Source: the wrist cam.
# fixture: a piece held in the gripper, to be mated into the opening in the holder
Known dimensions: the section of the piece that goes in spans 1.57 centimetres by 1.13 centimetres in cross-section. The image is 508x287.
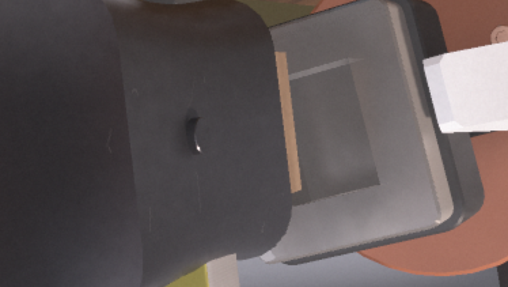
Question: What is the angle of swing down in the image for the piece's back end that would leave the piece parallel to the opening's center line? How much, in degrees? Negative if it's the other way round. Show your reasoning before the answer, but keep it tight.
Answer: Tip at (250, 125)
30 mm back along its center line: (122, 145)
If it were straight, that would be at (120, 137)
The difference has a component of 7.5 px down in the image
At about 11.37 px/mm, that's 7.5 / 11.37 = 0.7 mm
Its back end leans asin(0.7 / 30) = 1° that way, so its tip points up in the image
=> -1
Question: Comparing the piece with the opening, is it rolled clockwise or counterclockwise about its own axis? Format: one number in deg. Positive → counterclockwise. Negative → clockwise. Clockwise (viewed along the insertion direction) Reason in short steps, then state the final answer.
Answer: Across its tip, its midline runs from (243, 61) to (258, 189)
Matched to the opening, that would run from (234, 63) to (266, 188)
So it's rolled about 8° clockwise
=> -8
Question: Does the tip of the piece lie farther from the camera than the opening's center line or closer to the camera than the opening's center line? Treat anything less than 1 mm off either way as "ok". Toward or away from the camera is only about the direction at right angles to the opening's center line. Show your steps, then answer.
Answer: Tip at (250, 125), opening at (320, 133)
Gap along the axis ≈ 12.6 mm
Pushed straight in, it lands at (288, 122)
Its miss has a component of 30.4 px farther from the camera
Scale that way ≈ 7.38 px/mm
Offset = 30.4 / 7.38 = 4.1 mm
=> Farther
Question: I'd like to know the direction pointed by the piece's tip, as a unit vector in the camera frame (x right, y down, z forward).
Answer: [0.32, -0.03, 0.95]
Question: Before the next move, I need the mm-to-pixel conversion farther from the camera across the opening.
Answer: 7.5
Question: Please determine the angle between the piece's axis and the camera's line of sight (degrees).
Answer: 22°
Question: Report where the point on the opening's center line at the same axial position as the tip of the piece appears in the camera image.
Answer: (285, 137)
